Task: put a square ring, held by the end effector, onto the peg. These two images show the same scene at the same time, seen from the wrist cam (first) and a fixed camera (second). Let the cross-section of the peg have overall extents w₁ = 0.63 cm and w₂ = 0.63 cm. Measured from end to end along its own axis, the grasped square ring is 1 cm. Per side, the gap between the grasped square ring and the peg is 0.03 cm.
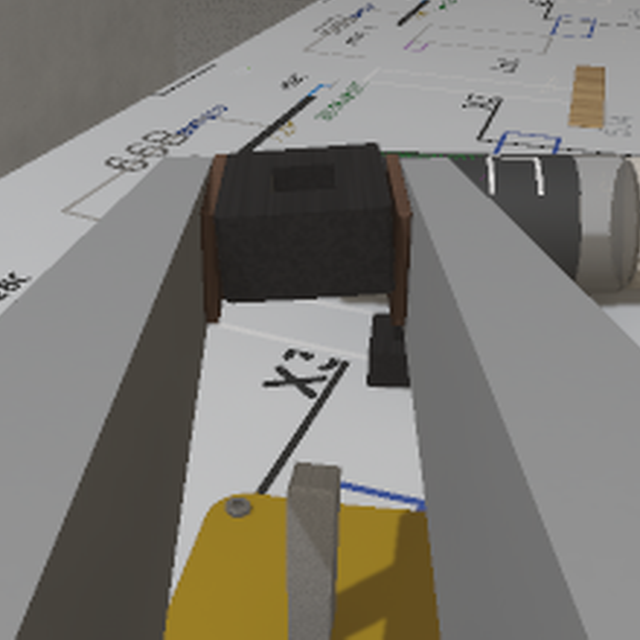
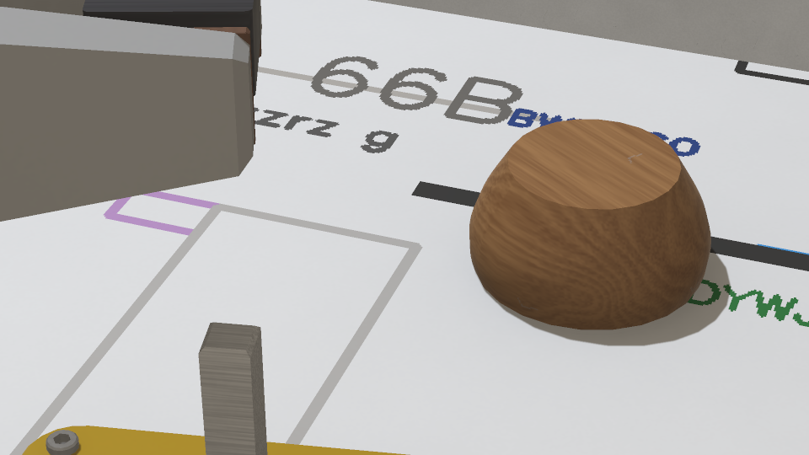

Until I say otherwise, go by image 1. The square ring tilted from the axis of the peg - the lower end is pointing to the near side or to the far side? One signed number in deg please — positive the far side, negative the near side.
-1
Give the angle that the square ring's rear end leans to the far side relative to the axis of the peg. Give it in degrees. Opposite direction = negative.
+1
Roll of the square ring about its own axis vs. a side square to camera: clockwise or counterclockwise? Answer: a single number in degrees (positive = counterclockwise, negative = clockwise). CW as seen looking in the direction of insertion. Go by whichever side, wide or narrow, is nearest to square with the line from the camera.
-2
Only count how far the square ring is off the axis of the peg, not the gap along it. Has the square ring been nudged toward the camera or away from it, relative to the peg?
Toward it
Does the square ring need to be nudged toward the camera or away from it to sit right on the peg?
Away from it
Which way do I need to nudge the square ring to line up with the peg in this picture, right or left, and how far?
Right, 1 mm
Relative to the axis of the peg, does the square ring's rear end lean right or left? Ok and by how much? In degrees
Left, 5°
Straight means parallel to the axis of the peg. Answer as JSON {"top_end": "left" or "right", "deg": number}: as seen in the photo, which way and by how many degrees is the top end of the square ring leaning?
{"top_end": "left", "deg": 5}
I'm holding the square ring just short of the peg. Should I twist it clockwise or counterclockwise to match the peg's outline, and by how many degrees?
Clockwise, 10 degrees.
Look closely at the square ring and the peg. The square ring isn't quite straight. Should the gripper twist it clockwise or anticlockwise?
clockwise
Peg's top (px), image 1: (314, 475)
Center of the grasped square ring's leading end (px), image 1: (309, 260)
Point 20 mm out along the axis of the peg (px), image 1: (316, 359)
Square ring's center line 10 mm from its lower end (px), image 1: (302, 179)
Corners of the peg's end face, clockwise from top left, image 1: (299, 461), (336, 465), (330, 489), (292, 485)
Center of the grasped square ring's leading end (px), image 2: (178, 66)
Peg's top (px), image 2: (229, 336)
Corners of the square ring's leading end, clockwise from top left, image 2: (106, 35), (261, 34), (255, 100), (88, 101)
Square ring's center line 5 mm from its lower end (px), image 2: (176, 24)
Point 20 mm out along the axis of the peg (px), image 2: (220, 196)
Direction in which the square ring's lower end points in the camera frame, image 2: [-0.01, 0.88, 0.48]
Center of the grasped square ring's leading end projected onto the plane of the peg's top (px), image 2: (198, 331)
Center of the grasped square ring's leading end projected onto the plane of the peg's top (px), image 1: (307, 494)
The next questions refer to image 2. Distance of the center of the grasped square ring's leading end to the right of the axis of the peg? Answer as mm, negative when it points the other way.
-4
